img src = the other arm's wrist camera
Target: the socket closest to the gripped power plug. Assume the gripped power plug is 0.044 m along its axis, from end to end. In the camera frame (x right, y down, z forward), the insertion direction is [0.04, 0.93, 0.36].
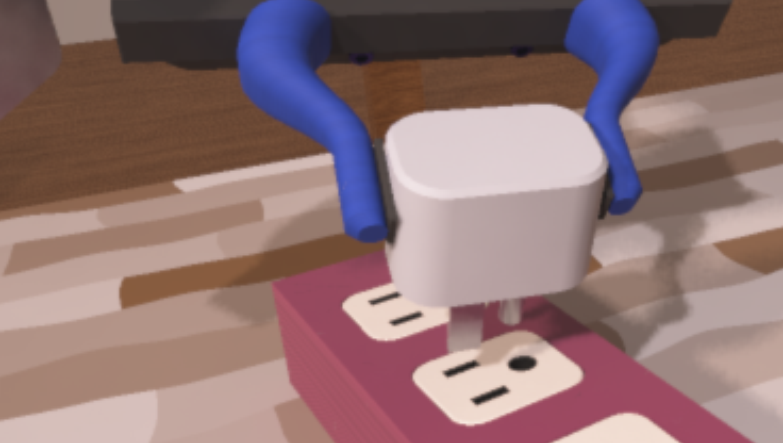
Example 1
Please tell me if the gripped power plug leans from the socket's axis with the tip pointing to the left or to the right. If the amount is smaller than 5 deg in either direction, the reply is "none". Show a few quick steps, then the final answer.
Tip at (481, 321)
30 mm back along its center line: (492, 206)
If it were straight, that would be at (467, 182)
The difference has a component of 22.5 px to the right
At about 5.45 px/mm, that's 22.5 / 5.45 = 4.1 mm
Its tail end leans asin(4.1 / 30) = 8° that way, so its tip points to the left
So: left
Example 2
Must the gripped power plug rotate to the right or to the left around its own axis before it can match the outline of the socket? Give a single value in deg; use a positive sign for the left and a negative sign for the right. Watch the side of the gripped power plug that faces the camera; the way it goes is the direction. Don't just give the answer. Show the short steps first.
Across its tip, its midline runs from (441, 327) to (521, 316)
Matched to the socket, that would run from (444, 335) to (517, 309)
So it's rolled about 15° to the left
So: -15
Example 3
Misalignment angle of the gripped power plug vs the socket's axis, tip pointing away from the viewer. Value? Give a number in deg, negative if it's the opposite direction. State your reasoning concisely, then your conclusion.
If it were straight, the gripped power plug would be seen about 62° from end-on
It's seen about 44° from end-on
Its tail end leans 62 - 44 = 18° toward the viewer, so its tip points away from the viewer
So: 18
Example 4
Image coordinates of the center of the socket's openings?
(497, 373)
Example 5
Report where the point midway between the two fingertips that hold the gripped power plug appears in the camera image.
(503, 219)
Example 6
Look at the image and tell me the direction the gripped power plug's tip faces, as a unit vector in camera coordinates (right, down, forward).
[-0.15, 0.78, 0.60]
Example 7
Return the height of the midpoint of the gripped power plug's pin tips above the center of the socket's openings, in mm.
12.4
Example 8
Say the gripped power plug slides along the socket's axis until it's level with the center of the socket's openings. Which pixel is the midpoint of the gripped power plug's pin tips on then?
(487, 375)
